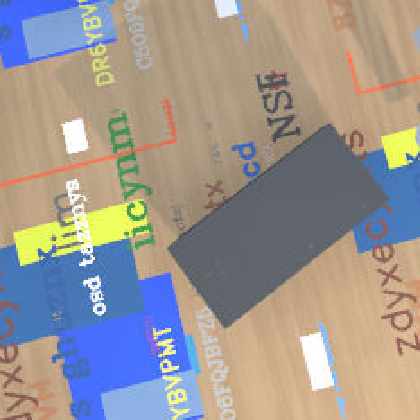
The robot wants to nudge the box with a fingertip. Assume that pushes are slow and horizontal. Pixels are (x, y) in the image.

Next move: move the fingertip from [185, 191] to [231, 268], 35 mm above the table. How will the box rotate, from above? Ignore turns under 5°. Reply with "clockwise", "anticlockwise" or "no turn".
anticlockwise
